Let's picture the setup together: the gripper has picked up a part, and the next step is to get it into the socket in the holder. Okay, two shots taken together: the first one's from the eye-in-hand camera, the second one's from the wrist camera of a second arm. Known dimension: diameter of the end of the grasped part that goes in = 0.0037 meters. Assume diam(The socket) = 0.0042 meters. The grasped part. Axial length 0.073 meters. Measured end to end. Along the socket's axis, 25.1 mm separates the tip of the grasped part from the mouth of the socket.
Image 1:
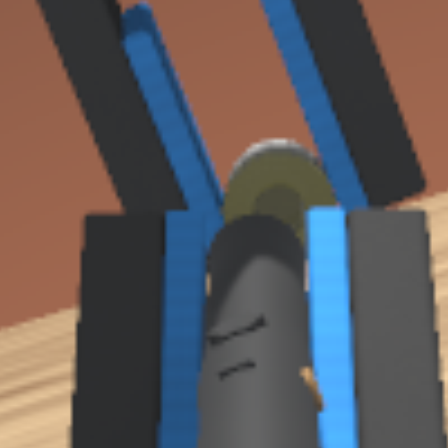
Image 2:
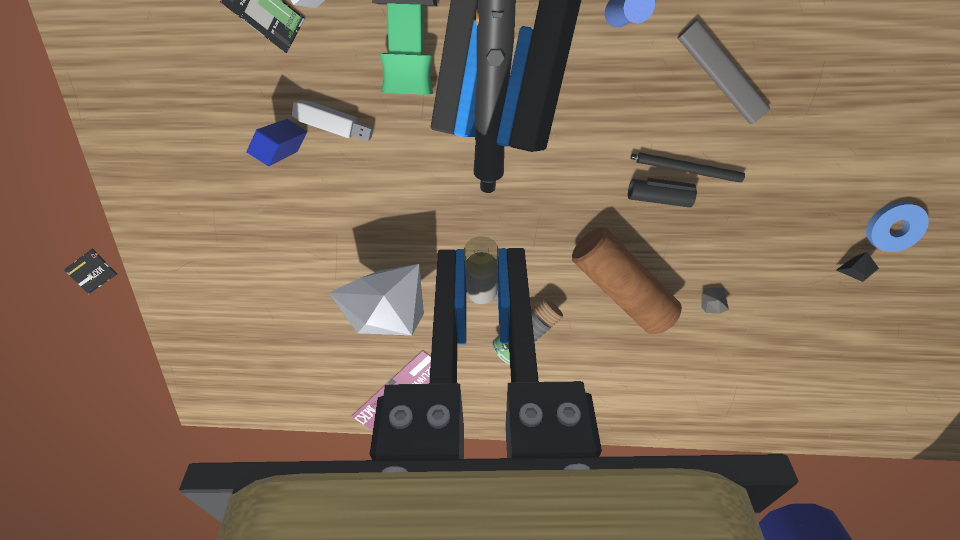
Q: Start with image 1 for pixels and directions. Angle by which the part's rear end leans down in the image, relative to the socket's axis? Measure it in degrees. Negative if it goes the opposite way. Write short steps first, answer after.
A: Tip at [255, 245]
30 mm back along its center line: [257, 366]
If it were straight, that would be at [253, 297]
The difference has a component of 69.6 px down in the image
At about 16.43 px/mm, that's 69.6 / 16.43 = 4.2 mm
Its rear end leans asin(4.2 / 30) = 8° that way, so its tip points up in the image
So: 8

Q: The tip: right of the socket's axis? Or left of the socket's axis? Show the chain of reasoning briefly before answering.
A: Tip at [255, 245], socket at [279, 210]
Gap along the axis ≈ 25.1 mm
Pushed straight in, it lands at [257, 214]
Its miss has a component of 22.1 px left
Scale that way ≈ 11.76 px/mm
Offset = 22.1 / 11.76 = 1.9 mm
So: Left
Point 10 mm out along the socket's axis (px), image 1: [280, 221]
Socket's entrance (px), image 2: [481, 249]
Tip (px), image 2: [487, 188]
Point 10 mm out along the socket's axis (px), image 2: [480, 227]
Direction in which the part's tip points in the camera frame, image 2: [-0.02, 0.66, 0.75]
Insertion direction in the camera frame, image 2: [0.02, 0.56, 0.83]
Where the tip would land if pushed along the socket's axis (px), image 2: [487, 250]

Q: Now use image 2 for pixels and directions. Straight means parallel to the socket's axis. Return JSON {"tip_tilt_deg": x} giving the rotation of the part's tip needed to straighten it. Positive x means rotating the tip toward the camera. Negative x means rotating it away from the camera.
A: {"tip_tilt_deg": -8}
